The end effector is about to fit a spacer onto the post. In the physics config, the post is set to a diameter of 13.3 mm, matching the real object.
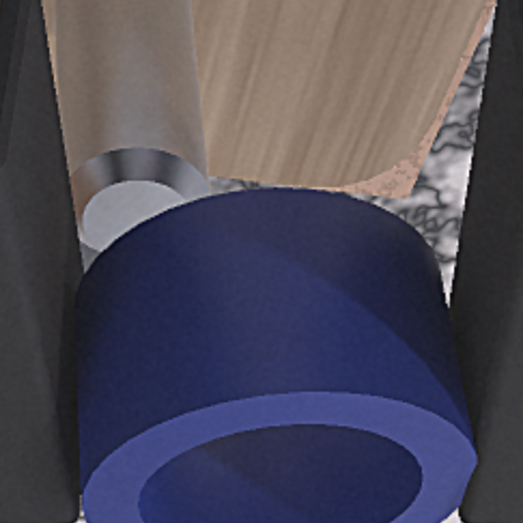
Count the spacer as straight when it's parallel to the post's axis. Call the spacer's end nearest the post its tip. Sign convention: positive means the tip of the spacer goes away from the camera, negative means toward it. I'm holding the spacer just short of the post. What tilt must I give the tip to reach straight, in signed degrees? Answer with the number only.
6
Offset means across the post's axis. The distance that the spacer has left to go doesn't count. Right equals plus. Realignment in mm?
-9 mm
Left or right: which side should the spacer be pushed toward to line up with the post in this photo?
left
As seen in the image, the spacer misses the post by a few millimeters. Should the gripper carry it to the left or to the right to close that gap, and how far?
To the left, 9 mm
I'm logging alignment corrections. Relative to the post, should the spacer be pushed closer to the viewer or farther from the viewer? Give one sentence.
It should be pushed farther from the viewer.
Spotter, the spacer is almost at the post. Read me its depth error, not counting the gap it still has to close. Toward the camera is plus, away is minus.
+6 mm
